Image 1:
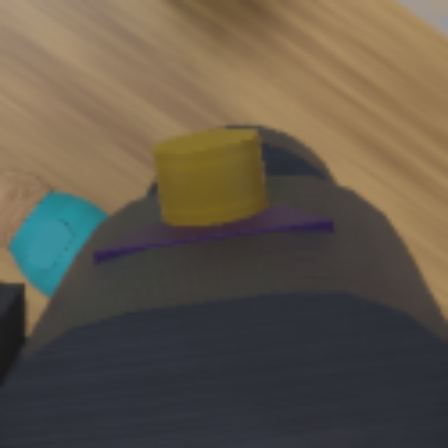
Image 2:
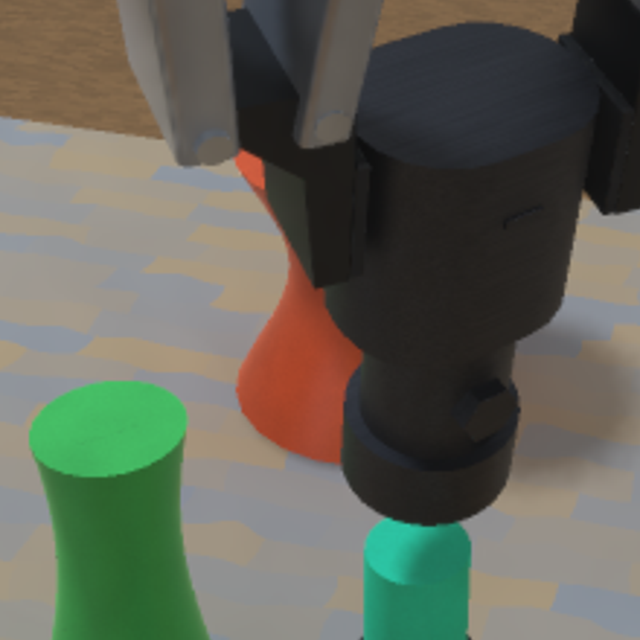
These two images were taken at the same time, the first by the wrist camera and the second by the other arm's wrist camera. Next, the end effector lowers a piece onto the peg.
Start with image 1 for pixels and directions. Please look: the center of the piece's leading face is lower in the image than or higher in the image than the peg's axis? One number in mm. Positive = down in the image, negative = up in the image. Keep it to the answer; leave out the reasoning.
0.1
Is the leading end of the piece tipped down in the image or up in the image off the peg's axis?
Up
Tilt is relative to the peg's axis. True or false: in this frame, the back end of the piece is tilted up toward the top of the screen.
False
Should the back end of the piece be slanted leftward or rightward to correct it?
It should be slanted rightward.
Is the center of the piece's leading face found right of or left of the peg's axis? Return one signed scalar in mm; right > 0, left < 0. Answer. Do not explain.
1.1
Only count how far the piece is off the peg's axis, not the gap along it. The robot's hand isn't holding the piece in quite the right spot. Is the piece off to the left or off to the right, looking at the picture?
It's off to the right.
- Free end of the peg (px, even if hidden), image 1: (234,217)
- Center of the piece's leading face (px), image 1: (244,224)
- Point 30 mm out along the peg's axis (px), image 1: (237,228)
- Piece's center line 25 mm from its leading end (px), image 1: (242,275)
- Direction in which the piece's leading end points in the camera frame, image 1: [-0.02, -0.25, 0.97]
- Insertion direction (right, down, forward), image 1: [-0.05, -0.06, 1.00]
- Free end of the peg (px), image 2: (418,546)
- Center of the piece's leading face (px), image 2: (426,457)
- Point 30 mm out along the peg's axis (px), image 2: (421,413)
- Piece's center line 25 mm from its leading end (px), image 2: (437,358)
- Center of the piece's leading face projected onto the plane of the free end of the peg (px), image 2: (423,544)
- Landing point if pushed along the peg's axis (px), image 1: (241,217)
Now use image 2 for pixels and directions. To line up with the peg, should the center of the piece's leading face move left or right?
Left
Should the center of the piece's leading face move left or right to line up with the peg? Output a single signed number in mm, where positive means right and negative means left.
-1.0
